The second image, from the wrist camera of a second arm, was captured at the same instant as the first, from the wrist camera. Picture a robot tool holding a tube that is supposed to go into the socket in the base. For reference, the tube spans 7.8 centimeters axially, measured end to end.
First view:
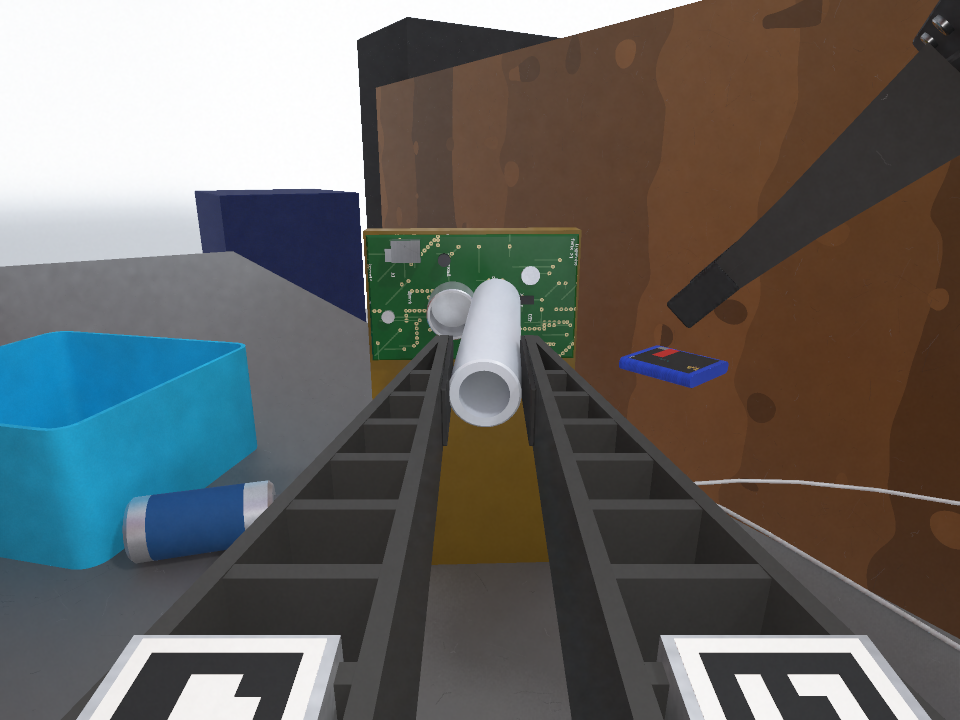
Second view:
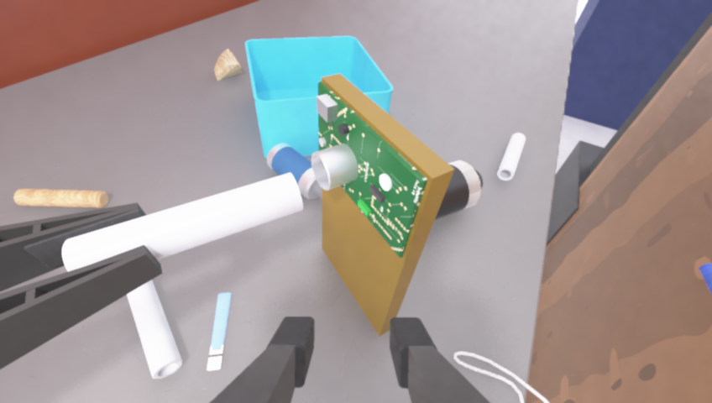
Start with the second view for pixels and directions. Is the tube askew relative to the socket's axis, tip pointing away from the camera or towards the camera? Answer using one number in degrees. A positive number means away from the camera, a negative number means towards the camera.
-6

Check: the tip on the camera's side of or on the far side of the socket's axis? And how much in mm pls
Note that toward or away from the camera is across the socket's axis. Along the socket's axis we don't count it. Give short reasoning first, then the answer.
The second view: tip at [296, 191], socket at [319, 172]
The first view: tip at [496, 302], socket at [452, 315]
Let g be the gap along the axis, d the offset away from the second view's camera, and s the offset downward in the second view
s ≈ 4.6 mm
In the second view it looks 12.1 mm out along the axis: 0.94 g + 0.34 d - 0.01 s = 12.1
In the first view it looks 14.7 mm across the axis (right is positive): -0.68 d + 0.73 s = 14.7
Solving: g = 19.0 mm, d = -16.7 mm
=> camera's side, 16.7 mm

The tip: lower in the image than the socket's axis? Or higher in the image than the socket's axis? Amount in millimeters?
lower, 4.6 mm

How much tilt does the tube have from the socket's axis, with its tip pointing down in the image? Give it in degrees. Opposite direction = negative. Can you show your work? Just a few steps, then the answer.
Tip at [296, 191]
50 mm back along its center line: [166, 233]
If it were straight, that would be at [165, 238]
The difference has a component of 5.0 px up in the image
At about 2.79 px/mm, that's 5.0 / 2.79 = 1.8 mm
Its rear end leans asin(1.8 / 50) = 2° that way, so its tip points down in the image
=> 2

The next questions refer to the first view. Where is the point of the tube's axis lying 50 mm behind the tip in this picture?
[489, 351]

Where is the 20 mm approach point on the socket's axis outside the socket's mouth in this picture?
[452, 328]

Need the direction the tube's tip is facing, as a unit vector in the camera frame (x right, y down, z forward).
[0.06, -0.35, 0.94]

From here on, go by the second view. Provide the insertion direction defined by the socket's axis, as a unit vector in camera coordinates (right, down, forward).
[0.84, -0.35, 0.41]

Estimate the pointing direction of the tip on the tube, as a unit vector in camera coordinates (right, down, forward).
[0.89, -0.32, 0.32]

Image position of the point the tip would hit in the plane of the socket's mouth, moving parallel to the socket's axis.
[335, 177]

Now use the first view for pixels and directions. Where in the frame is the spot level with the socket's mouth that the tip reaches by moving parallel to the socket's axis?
[492, 291]
